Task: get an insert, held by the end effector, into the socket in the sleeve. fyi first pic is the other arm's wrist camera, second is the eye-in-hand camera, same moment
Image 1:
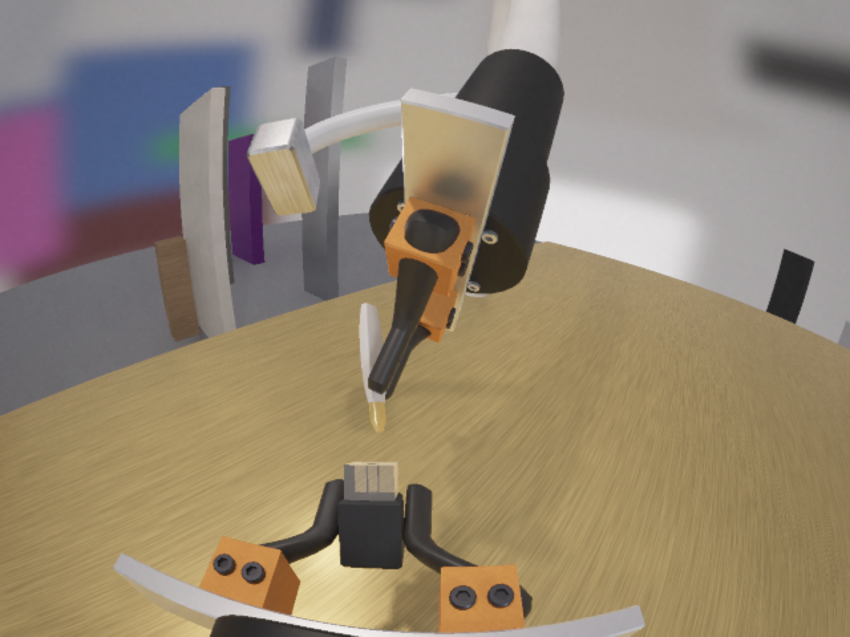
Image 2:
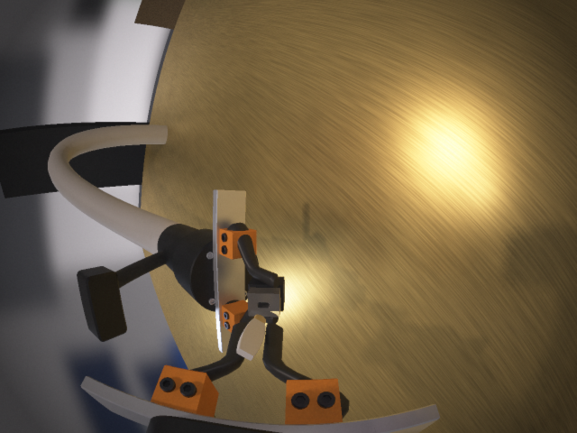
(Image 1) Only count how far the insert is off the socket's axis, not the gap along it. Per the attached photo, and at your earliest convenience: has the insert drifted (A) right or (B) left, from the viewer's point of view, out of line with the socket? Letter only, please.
A
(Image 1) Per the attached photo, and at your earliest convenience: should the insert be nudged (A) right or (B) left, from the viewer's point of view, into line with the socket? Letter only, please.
B
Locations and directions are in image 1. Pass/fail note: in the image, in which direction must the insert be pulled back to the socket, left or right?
Left
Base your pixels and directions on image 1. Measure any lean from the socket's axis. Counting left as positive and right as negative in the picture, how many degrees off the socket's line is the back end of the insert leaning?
5°
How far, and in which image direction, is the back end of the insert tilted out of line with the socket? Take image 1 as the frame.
5° to the left
